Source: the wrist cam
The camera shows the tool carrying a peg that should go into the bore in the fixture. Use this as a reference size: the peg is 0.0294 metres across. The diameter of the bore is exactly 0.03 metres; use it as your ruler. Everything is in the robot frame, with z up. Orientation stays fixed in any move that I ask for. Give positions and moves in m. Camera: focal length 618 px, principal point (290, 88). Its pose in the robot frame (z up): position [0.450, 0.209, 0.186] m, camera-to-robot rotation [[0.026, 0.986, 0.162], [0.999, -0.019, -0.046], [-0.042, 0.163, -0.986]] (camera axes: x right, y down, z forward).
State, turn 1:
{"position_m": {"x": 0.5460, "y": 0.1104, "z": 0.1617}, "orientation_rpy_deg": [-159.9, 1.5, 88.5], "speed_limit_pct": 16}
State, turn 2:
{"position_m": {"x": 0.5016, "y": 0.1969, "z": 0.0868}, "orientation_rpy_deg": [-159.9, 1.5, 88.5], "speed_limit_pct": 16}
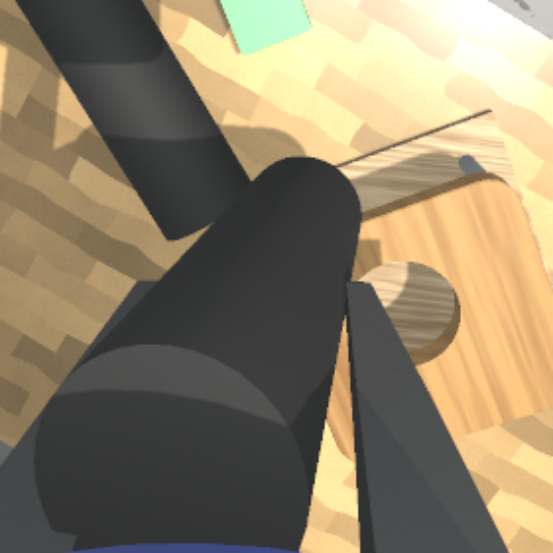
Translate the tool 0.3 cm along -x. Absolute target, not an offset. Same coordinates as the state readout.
{"x": 0.4986, "y": 0.1969, "z": 0.0868}

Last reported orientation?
[-159.9, 1.5, 88.5]

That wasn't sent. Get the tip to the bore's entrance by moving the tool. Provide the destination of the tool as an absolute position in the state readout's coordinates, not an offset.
{"x": 0.5311, "y": 0.2224, "z": 0.0830}
